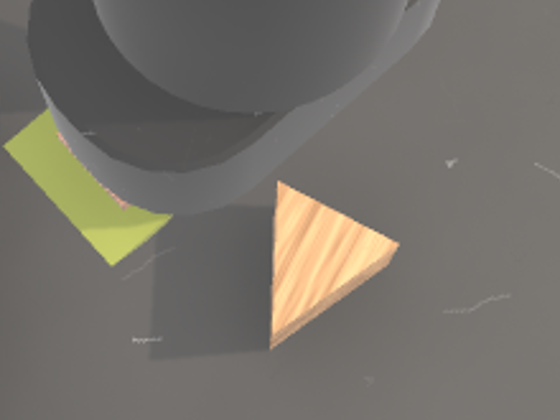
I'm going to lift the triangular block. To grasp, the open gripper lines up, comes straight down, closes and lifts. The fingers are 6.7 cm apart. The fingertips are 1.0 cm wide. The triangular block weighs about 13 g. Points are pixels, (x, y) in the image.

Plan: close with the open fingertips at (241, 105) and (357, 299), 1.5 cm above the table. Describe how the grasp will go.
It's held firmly, and lifts cleanly.
